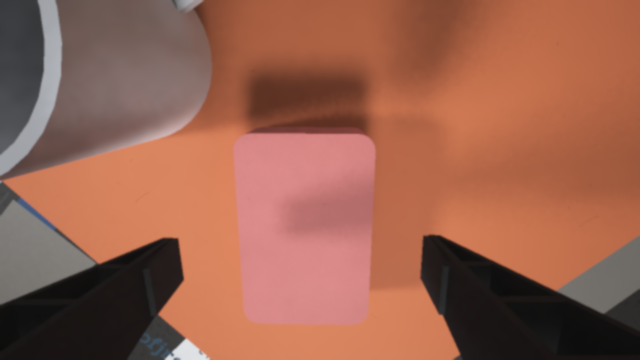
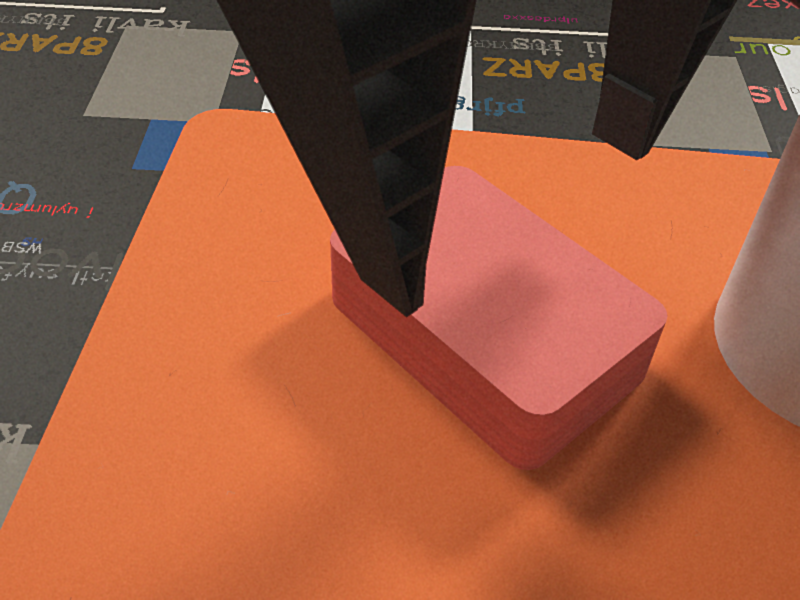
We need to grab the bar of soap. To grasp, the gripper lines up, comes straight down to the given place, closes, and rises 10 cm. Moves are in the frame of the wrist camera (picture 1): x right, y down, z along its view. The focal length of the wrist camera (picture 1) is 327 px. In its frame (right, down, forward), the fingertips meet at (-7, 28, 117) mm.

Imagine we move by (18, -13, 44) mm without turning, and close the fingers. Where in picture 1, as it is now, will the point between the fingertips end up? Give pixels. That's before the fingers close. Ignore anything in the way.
(343, 210)

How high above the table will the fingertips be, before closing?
9 mm

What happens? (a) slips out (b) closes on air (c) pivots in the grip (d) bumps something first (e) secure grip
d

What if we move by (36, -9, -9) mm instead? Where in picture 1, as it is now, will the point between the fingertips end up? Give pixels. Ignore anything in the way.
(408, 236)

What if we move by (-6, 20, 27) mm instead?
(290, 287)

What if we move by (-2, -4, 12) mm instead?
(296, 239)
